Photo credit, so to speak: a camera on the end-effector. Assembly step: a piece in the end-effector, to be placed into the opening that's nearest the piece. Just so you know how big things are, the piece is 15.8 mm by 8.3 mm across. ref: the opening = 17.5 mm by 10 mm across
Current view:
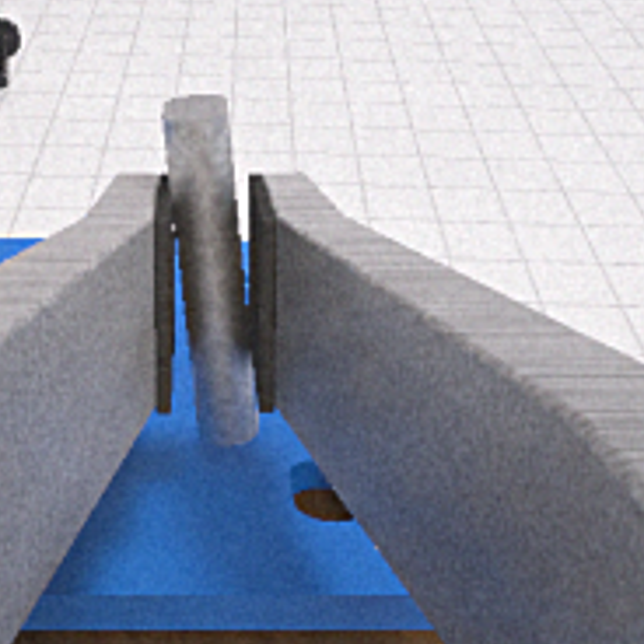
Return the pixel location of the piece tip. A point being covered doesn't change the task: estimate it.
(227, 417)
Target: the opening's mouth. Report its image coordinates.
(328, 488)
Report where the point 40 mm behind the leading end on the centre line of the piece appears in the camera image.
(197, 137)
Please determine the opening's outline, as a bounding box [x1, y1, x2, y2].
[288, 459, 370, 521]
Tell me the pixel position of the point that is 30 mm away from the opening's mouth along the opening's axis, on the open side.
(336, 273)
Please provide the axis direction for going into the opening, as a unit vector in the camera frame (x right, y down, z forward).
[-0.01, 0.98, 0.21]
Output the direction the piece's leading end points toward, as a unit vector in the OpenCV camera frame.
[0.10, 0.96, 0.28]
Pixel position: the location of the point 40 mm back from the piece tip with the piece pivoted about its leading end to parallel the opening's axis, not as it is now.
(232, 131)
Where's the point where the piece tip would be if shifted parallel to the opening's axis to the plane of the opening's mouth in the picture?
(227, 464)
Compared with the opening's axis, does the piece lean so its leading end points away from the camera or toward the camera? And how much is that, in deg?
away, 4 deg
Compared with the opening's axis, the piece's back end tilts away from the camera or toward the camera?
toward
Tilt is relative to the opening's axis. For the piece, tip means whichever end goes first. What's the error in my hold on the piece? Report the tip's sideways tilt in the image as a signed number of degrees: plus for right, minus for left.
6°
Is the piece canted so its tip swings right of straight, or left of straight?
Right
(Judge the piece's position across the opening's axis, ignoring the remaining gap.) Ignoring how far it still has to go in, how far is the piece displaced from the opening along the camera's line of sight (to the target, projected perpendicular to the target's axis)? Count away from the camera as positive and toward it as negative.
+5.8 mm
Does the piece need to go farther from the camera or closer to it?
Closer to the camera, by 5.8 mm.
